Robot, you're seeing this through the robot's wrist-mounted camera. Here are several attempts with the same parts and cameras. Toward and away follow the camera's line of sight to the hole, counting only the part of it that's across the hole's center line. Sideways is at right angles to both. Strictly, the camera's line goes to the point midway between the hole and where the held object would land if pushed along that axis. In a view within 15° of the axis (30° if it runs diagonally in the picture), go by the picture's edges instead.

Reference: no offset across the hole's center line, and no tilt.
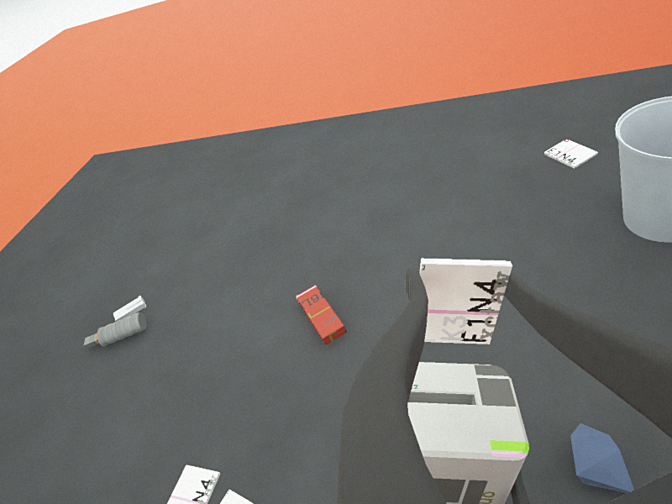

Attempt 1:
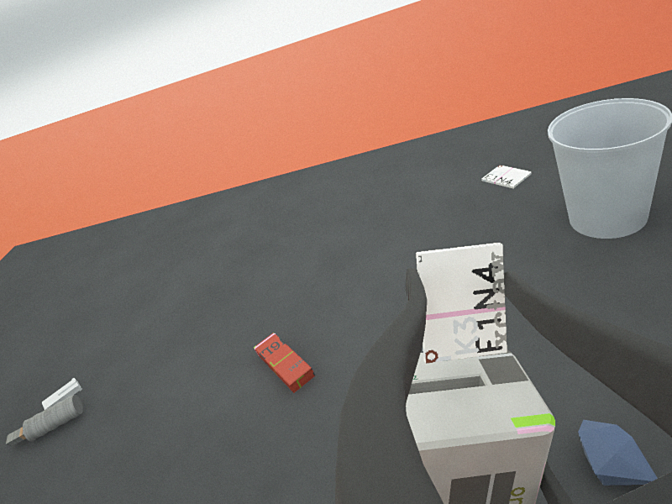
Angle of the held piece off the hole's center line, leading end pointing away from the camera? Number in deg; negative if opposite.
-17.8
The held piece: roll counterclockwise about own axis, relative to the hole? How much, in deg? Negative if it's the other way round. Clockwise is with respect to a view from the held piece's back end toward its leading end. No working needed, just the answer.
0.6
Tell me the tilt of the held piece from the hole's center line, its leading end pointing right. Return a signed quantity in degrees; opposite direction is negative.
8.7
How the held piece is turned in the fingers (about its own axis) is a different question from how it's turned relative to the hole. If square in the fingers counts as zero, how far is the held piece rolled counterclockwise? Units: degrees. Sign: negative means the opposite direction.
8.5
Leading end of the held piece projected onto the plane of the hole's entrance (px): (461, 387)
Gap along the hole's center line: 11.7 mm

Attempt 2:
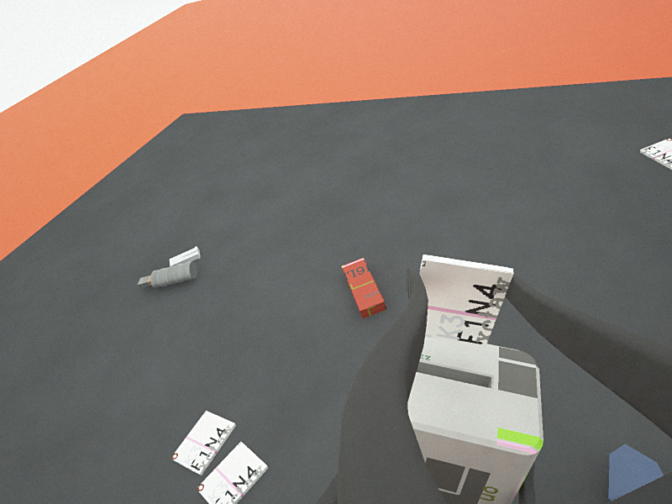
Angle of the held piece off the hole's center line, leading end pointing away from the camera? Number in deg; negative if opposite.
1.4
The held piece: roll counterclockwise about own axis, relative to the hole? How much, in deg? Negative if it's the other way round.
3.8
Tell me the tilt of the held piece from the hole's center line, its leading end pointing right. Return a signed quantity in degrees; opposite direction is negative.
-2.1
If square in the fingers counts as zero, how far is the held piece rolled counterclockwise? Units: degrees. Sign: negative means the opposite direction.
-8.2
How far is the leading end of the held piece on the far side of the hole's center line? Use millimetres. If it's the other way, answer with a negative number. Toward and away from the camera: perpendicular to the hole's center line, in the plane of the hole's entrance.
5.8
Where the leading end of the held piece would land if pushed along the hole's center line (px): (442, 355)
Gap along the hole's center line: 8.6 mm
